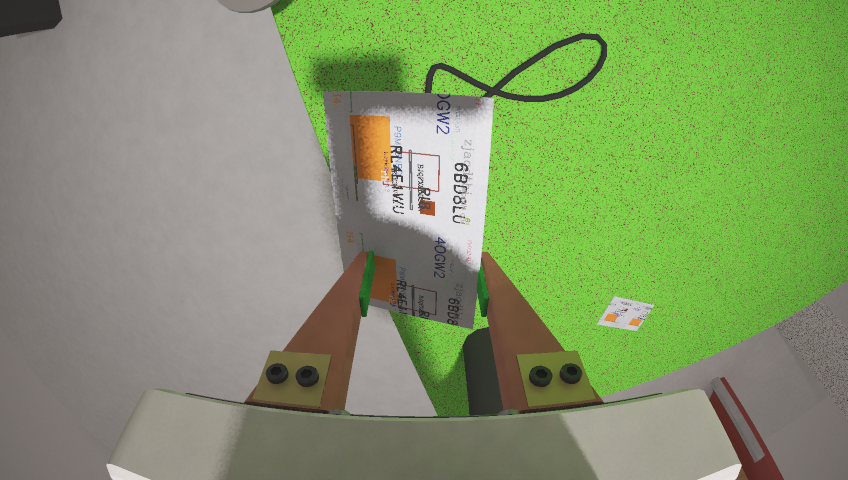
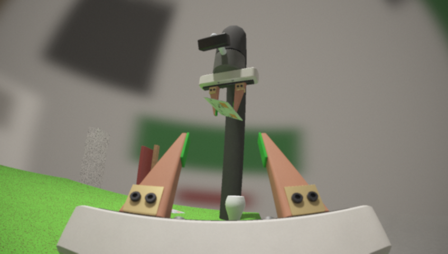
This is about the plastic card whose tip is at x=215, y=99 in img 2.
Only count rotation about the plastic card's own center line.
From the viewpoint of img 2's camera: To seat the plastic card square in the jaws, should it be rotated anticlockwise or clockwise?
Anticlockwise

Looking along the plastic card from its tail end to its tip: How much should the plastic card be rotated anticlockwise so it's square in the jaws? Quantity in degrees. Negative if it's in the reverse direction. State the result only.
-18.7
